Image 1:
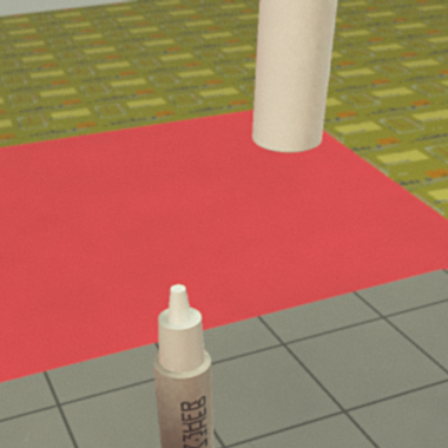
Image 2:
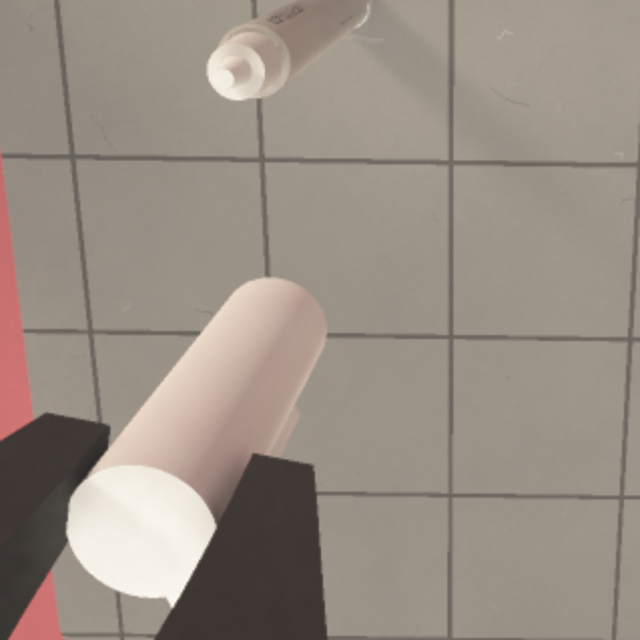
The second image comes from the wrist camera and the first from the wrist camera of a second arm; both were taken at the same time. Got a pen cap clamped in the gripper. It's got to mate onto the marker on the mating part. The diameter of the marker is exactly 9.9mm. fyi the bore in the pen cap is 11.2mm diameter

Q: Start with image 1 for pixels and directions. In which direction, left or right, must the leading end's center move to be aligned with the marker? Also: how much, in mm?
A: 22.6 mm left
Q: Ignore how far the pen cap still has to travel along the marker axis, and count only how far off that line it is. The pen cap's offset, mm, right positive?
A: 22.6 mm
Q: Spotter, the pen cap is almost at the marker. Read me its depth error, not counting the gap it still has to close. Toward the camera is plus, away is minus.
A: -22.4 mm
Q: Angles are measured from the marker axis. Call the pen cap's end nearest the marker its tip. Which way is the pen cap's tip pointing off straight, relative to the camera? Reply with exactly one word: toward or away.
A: away
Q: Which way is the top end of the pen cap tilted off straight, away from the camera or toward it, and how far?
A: Toward the camera, 2 degrees
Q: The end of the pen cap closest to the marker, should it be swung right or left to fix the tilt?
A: It should be swung right.
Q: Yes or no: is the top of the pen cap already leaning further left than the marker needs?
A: no
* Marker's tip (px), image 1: x=178, y=288
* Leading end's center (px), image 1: x=286, y=139
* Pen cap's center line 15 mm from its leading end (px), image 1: x=292, y=66
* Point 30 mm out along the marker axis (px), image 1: x=169, y=145
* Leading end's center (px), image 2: x=275, y=325
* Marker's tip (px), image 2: x=223, y=79
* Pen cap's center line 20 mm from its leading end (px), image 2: x=227, y=399
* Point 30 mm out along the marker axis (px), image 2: x=156, y=119
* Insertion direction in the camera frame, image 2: [0.00, -0.27, 0.96]
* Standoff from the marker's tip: 22.3 mm
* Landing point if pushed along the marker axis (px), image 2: x=306, y=268
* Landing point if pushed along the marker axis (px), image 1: x=283, y=236
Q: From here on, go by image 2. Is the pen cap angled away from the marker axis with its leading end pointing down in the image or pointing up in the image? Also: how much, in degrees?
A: 1 deg up
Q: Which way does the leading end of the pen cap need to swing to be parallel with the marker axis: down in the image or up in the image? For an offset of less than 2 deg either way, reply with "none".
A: none
